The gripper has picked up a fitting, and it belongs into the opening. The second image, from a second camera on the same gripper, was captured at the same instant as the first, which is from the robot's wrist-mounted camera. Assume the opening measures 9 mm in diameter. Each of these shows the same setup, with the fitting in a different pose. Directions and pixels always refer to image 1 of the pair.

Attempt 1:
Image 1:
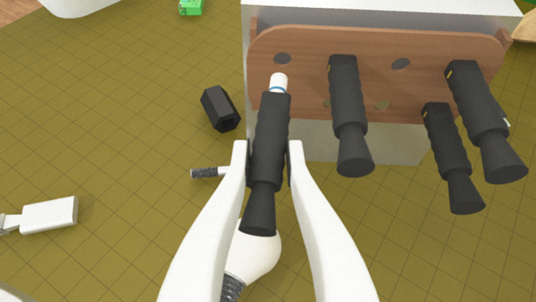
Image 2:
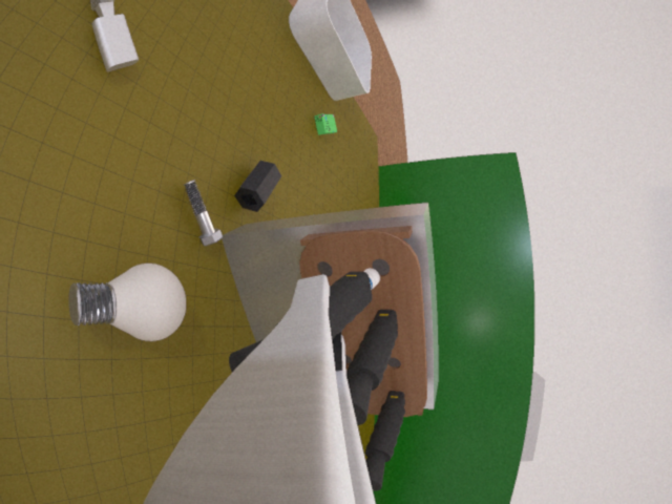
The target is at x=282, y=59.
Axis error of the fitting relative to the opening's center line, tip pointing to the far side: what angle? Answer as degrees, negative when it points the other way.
-8
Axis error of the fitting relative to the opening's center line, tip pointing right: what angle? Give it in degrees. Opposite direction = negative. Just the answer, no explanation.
5
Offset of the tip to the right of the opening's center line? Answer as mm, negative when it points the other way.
-1
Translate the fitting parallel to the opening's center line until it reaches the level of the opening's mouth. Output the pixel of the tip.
x=279, y=60

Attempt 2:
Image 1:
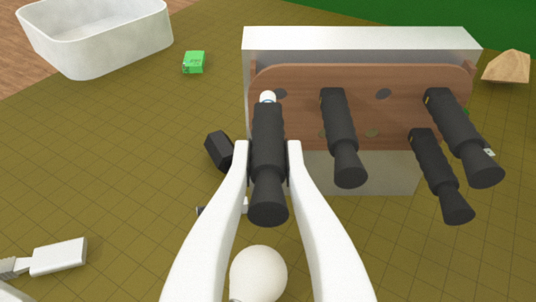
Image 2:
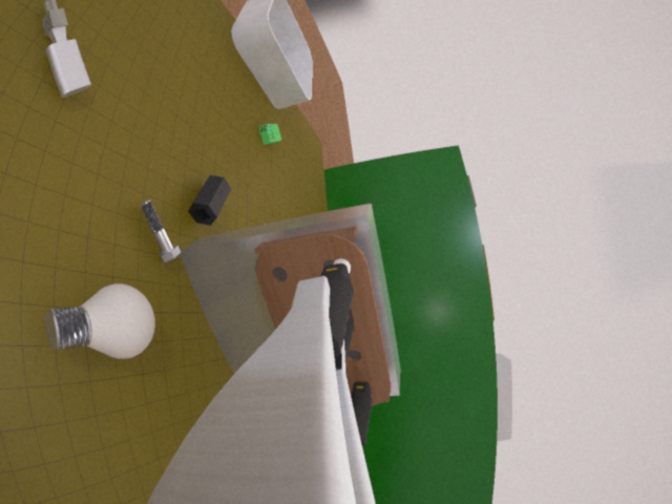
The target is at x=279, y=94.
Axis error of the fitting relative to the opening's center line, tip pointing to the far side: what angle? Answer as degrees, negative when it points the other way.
3
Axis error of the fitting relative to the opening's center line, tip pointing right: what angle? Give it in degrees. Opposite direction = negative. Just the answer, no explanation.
0
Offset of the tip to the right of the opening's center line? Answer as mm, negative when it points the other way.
-6
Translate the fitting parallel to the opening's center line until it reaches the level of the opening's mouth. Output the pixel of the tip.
x=267, y=79

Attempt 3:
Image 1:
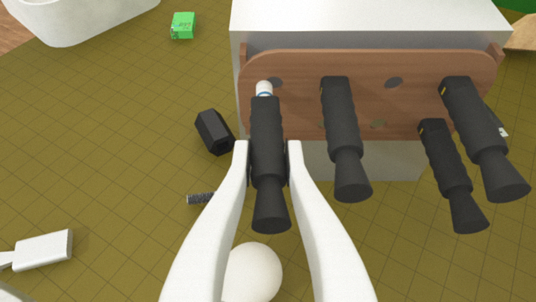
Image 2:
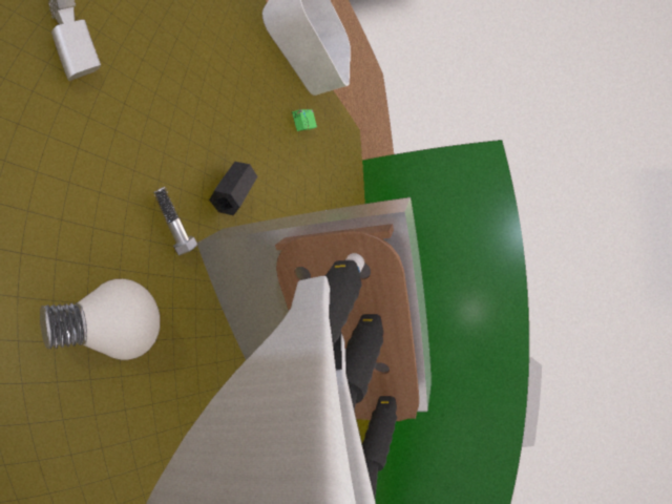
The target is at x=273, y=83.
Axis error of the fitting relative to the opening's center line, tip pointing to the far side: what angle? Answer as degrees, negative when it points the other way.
0
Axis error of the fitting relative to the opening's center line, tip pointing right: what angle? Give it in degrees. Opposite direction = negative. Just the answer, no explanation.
-3
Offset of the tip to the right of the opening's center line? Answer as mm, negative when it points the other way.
-5
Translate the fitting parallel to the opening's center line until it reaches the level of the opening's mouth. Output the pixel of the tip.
x=264, y=85
